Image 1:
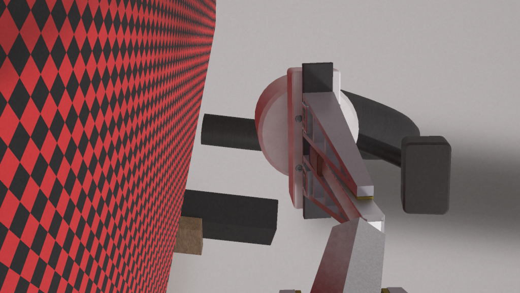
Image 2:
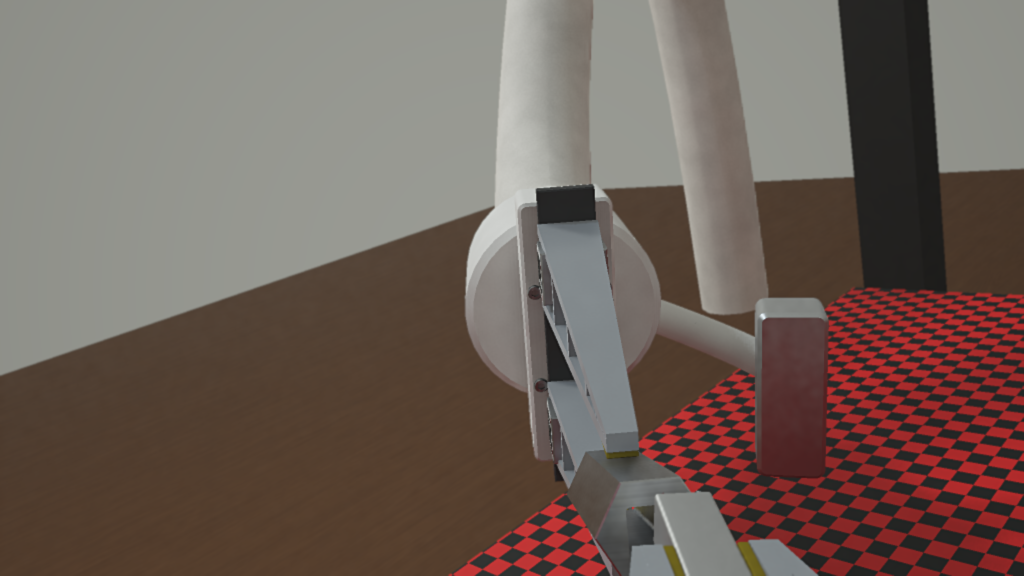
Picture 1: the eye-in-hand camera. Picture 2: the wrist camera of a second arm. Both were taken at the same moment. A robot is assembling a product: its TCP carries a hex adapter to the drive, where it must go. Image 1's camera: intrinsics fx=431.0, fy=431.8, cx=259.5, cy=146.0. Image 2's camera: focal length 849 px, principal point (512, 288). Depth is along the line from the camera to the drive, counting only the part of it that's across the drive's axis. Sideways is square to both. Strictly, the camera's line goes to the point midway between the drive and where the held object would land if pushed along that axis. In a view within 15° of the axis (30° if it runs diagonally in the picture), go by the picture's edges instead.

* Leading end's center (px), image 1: (357, 243)
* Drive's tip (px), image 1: (373, 228)
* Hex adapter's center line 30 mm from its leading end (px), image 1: (347, 290)
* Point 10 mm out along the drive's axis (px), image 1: (382, 240)
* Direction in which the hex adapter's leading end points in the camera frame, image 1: [0.31, -0.28, 0.91]
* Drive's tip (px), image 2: (679, 511)
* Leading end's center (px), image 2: (655, 533)
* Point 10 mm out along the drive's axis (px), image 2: (667, 482)
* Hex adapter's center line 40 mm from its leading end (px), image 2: (618, 496)
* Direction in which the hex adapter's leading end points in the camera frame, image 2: [0.04, -0.08, -1.00]
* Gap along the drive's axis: 6 mm
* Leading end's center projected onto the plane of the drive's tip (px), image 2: (662, 552)
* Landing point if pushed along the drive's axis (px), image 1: (353, 236)
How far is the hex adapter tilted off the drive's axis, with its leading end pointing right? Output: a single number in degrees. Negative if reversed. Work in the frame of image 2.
8
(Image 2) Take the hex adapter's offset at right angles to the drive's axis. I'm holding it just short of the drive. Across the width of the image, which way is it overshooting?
To the left.
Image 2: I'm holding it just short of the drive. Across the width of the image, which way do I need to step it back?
To the right.
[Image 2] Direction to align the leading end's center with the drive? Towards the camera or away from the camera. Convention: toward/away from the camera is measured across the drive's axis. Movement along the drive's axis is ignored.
Towards
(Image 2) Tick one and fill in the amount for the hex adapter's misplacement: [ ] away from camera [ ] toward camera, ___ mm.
Away from camera, 6 mm
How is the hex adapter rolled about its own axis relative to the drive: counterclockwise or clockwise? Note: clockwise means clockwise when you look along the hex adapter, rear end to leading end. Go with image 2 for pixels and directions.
Clockwise
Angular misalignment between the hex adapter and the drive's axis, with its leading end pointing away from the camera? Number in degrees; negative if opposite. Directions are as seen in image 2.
-20
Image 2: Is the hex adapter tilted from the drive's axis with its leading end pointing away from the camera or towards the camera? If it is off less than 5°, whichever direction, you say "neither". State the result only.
Towards
